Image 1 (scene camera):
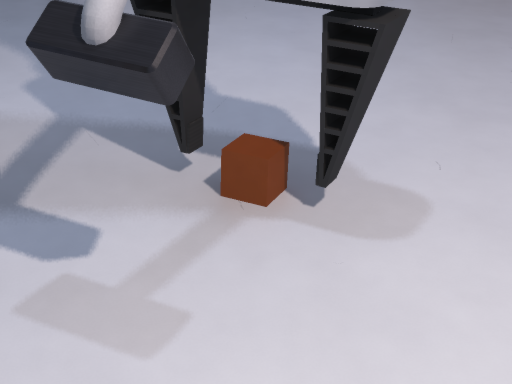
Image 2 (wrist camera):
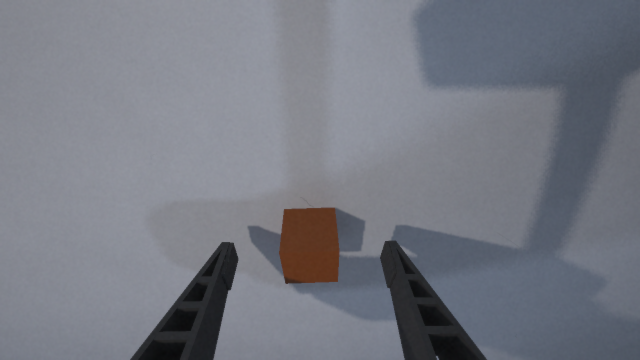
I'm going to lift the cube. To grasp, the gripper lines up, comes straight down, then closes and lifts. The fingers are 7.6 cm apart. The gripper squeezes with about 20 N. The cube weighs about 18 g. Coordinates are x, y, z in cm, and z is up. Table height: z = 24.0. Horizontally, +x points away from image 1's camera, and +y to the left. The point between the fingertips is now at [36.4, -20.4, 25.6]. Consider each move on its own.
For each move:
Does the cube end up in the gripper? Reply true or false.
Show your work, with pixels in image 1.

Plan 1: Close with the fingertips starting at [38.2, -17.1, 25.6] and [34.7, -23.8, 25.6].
Open fingertips: [196, 150] and [320, 180]
Their height above the table: 1.6 cm
Way in: clear.
The fingers overlap it by 1.1 cm from their tips.
Width at the pads: 2.7 cm
Once gripped, the pads press on it head-on.
Weight: about 18 g
Center of mass: [255, 169], 0.1 cm horizontally from the middle of where it's gripped
The pads can hold that.
Answer: true

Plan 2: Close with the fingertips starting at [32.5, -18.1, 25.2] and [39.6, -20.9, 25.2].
Open fingertips: [208, 201] and [263, 149]
Their height above the table: 1.2 cm
Way in: clear.
The fingers overlap it by 1.5 cm from their tips.
Width at the pads: 2.7 cm
Once gripped, the pads press on it head-on.
Weight: about 18 g
Center of mass: [255, 169], 0.9 cm horizontally from the middle of where it's gripped
The pads can hold that.
Answer: true

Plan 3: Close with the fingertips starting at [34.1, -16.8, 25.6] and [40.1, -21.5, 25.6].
Open fingertips: [185, 181] and [274, 141]
Their height above the table: 1.6 cm
Way in: clear.
The fingers overlap it by 1.2 cm from their tips.
Width at the pads: 2.8 cm
Once gripped, the pads press on it about 5° from head-on.
Weight: about 18 g
Center of mass: [255, 169], 1.2 cm horizontally from the middle of where it's gripped
The pads can hold that.
Answer: true

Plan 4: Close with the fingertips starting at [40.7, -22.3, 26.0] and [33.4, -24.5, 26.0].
Open fingertips: [288, 131] and [336, 184]
Their height above the table: 2.0 cm
Way in: clear.
Between the pads: nothing. They close 0.4 cm to the side of it.
Answer: false

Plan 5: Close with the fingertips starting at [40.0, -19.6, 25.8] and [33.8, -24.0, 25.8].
Open fingertips: [242, 137] and [326, 184]
Their height above the table: 1.8 cm
Way in: clear.
The fingers overlap it by 0.9 cm from their tips.
They meet a corner or a slope.
That's too steep for friction to hold.
Answer: false
